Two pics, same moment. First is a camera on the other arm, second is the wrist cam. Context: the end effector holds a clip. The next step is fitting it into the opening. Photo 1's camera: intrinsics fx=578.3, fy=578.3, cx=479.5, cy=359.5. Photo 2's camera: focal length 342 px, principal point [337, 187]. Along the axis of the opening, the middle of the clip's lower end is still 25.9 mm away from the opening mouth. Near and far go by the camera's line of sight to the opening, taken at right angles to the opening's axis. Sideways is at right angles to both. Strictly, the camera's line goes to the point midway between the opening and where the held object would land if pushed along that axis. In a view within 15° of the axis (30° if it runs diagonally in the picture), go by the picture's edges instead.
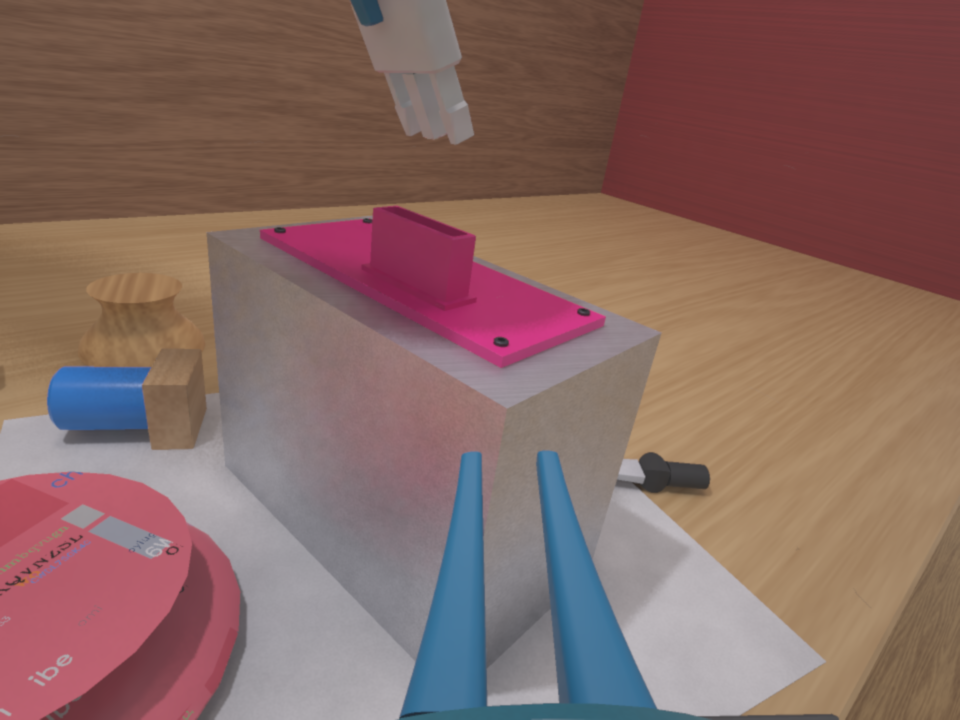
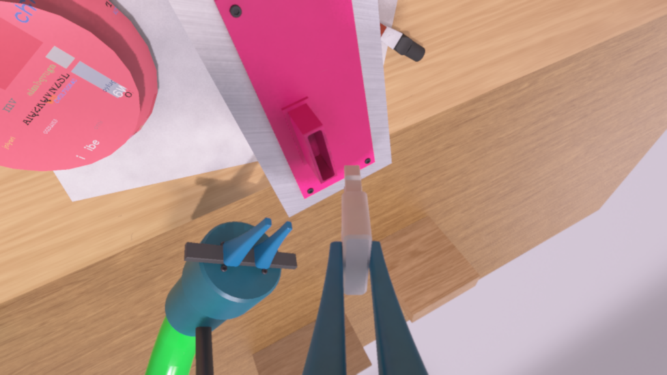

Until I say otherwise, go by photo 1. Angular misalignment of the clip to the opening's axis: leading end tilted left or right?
right
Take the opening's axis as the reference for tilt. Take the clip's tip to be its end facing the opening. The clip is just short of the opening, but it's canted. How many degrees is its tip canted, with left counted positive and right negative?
-24°
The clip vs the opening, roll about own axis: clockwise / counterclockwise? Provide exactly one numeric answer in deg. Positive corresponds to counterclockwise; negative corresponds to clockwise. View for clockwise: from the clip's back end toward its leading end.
-13
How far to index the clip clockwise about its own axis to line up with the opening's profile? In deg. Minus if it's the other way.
-13
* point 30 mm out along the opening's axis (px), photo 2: [350, 198]
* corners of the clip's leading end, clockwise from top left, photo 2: [344, 165], [359, 165], [357, 213], [343, 213]
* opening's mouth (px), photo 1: [422, 220]
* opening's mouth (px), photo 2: [322, 157]
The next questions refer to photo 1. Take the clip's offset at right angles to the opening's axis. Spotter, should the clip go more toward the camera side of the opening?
Yes
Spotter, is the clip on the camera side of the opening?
No
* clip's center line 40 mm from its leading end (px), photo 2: [355, 265]
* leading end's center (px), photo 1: [438, 134]
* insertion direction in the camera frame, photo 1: [-0.13, 0.88, 0.45]
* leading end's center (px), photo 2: [351, 191]
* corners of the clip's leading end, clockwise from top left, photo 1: [405, 135], [422, 126], [474, 134], [456, 144]
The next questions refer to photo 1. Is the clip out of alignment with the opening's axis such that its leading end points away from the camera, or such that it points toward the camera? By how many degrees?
away, 10°
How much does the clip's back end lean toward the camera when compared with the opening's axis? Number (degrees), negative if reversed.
10
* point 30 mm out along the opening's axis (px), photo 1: [432, 119]
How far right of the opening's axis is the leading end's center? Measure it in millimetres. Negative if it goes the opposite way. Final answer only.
2.3
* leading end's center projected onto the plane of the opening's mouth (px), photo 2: [326, 156]
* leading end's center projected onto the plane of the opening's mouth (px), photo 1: [430, 220]
